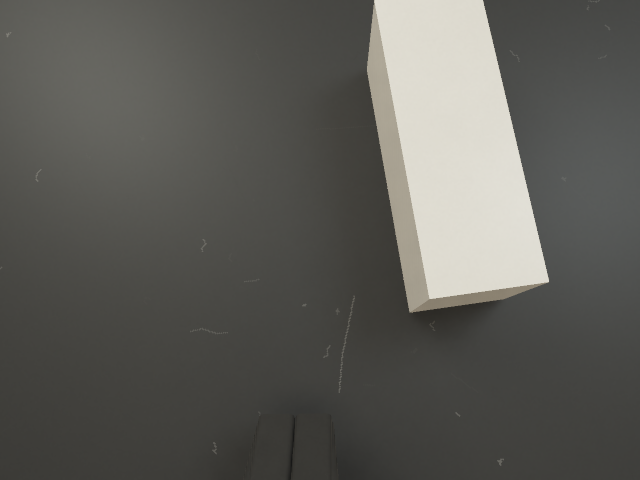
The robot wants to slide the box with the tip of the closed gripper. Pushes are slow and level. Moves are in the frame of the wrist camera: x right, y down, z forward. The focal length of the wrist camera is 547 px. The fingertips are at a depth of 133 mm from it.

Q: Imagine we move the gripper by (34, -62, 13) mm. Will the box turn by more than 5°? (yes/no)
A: yes
